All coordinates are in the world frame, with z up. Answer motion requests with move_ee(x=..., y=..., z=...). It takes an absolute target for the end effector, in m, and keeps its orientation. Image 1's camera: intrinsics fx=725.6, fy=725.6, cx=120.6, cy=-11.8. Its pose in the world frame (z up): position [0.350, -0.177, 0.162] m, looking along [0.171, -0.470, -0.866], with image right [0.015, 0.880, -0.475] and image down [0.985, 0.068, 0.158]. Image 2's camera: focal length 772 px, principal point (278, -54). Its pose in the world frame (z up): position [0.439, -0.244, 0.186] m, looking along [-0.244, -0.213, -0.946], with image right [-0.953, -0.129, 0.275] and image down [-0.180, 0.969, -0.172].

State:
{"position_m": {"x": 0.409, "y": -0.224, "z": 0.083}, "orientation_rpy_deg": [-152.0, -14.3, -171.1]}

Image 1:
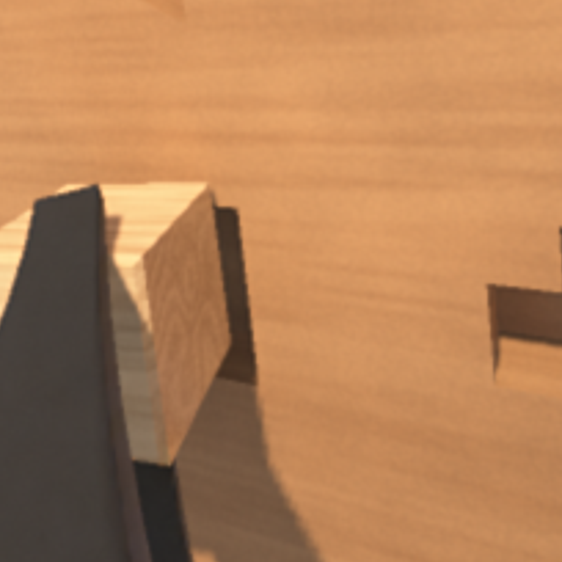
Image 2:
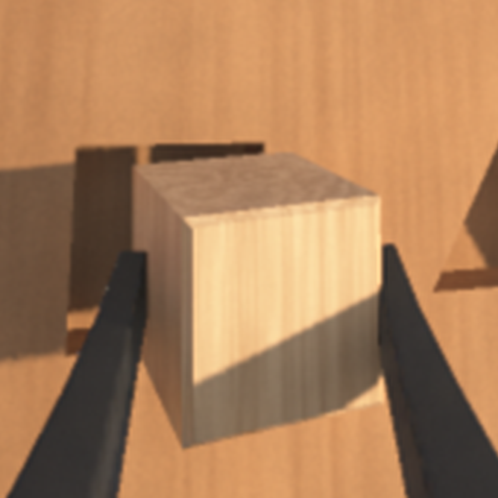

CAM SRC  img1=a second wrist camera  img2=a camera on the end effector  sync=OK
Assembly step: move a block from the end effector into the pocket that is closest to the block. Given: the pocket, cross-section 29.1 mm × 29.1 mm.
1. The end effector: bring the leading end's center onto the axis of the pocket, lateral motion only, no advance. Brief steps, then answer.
Now at {"x": 0.409, "y": -0.224, "z": 0.083}
Move by {"x": 0.006, "y": 0.001, "z": 0.000}
x: 0.409 + 0.006 = 0.415
y: -0.224 + 0.001 = -0.223
z: 0.083 + 0.000 = 0.083
Answer: move_ee(x=0.415, y=-0.223, z=0.083)
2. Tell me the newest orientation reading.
[-152.0, -14.3, -171.1]
